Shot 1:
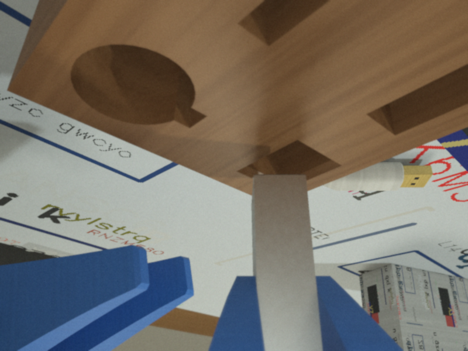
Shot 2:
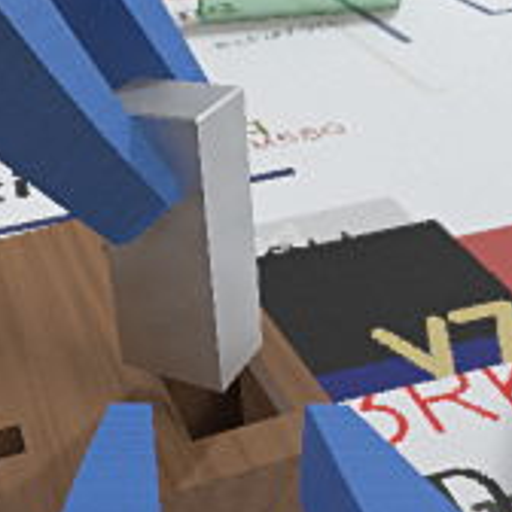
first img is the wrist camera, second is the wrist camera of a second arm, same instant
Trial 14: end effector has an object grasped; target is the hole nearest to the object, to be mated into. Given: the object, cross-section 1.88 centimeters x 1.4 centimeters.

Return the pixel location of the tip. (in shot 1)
[276, 189]
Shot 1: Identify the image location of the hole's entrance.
[288, 168]
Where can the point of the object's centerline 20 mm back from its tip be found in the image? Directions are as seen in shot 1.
[280, 256]
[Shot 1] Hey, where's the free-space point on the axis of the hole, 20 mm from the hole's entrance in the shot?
[290, 231]
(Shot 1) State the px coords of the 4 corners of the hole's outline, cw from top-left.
[245, 171], [296, 145], [332, 165], [281, 187]
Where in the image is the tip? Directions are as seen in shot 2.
[192, 356]
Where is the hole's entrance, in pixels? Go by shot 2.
[214, 382]
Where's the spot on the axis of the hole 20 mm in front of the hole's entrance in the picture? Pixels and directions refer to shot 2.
[203, 285]
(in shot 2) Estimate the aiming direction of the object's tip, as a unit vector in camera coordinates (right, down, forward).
[0.12, 0.90, 0.41]
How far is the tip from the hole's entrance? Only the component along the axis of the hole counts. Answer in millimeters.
8 mm
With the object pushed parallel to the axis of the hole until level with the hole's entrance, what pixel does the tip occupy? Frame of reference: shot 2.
[197, 393]
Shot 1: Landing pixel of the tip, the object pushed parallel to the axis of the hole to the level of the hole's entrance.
[276, 165]
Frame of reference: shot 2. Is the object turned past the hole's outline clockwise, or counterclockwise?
counterclockwise
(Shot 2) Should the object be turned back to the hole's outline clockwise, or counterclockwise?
clockwise
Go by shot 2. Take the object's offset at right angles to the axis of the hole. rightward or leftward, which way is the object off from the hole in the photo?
leftward
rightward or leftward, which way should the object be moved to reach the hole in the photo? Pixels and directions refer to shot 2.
rightward
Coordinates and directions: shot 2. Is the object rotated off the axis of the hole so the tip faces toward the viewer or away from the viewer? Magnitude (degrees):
2° toward
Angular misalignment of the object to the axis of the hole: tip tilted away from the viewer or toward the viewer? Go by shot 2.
Toward
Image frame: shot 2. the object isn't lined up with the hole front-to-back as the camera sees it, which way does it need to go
back, away from the camera
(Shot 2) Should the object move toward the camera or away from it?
away
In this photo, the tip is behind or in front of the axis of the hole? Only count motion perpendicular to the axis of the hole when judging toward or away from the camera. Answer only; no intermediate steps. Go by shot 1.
In front
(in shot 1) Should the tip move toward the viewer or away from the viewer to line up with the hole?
Away
